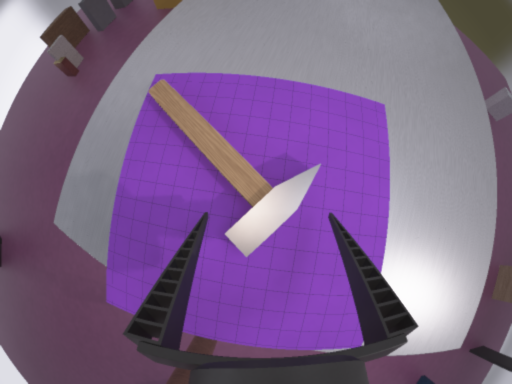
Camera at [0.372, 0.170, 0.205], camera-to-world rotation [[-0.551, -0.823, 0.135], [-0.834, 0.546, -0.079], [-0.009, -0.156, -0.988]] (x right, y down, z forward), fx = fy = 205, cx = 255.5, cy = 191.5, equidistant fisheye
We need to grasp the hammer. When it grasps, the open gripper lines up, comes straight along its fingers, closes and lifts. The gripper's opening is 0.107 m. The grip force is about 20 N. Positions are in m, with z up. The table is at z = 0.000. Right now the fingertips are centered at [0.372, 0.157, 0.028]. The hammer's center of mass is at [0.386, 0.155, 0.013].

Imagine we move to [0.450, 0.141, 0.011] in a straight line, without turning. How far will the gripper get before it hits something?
About 0.035 m
